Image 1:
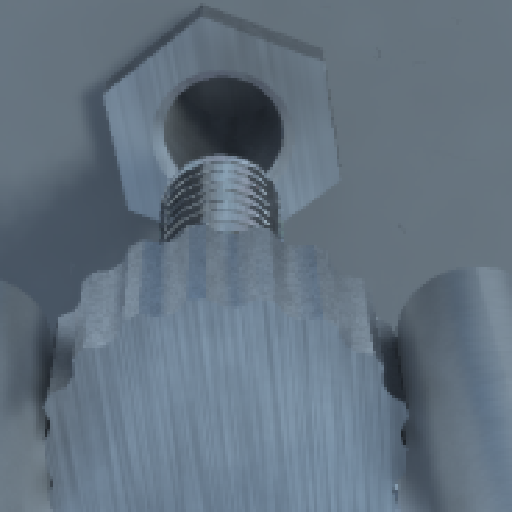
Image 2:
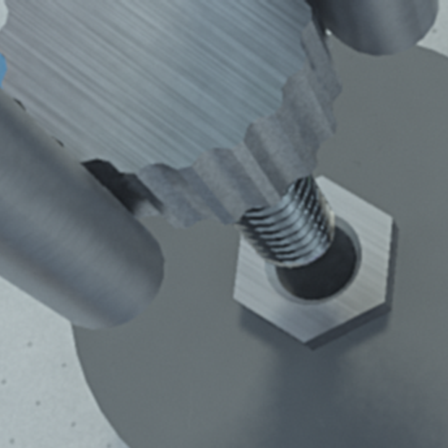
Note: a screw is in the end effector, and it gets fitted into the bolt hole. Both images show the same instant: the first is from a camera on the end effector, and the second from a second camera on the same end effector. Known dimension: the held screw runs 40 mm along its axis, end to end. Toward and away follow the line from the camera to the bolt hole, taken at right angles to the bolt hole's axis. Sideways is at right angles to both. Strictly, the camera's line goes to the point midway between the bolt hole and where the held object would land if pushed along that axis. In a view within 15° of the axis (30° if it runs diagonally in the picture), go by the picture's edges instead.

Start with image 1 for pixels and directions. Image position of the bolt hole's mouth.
(223, 138)

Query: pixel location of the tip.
(220, 206)

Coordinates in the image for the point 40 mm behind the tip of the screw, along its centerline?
(224, 454)

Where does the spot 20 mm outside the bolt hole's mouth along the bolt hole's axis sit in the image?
(215, 223)

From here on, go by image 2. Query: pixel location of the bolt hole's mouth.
(313, 257)

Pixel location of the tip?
(292, 228)

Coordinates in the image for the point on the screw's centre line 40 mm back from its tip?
(155, 30)

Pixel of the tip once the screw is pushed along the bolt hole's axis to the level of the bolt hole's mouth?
(323, 265)

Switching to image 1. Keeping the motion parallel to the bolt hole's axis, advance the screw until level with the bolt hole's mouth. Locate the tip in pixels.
(224, 156)

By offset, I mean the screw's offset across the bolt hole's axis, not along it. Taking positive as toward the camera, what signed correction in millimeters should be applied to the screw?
+2 mm

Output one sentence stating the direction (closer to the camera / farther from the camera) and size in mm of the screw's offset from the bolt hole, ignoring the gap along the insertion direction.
The screw is 2 mm farther from the camera.

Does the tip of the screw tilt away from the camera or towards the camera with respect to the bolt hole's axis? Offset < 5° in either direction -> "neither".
neither

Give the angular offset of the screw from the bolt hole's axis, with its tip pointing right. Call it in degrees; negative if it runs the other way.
-3

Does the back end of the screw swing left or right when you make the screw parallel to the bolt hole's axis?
Left
